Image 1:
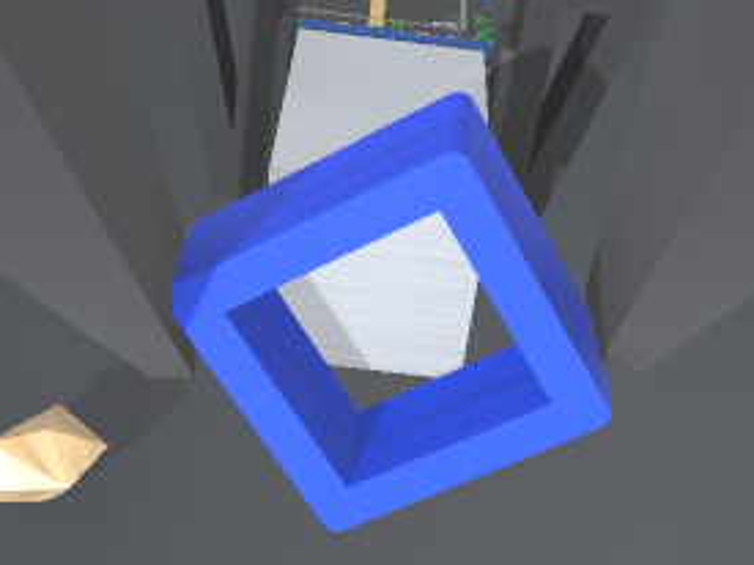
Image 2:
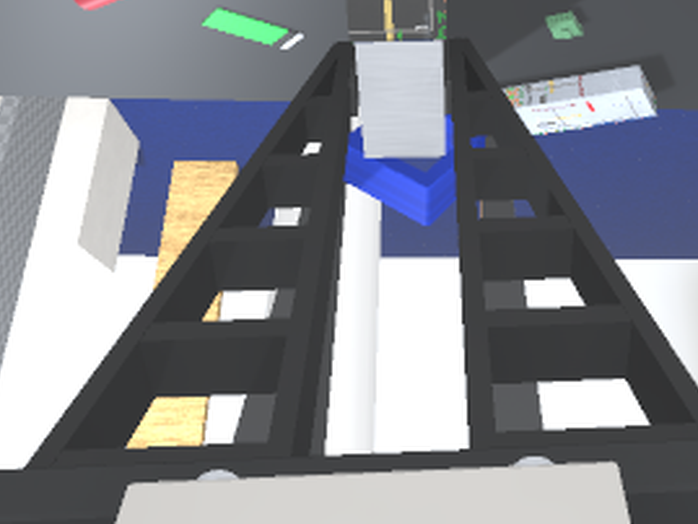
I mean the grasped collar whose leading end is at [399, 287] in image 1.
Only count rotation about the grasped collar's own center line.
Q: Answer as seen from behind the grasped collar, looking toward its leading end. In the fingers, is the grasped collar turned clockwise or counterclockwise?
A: counterclockwise

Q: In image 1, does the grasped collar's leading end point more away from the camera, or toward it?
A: away
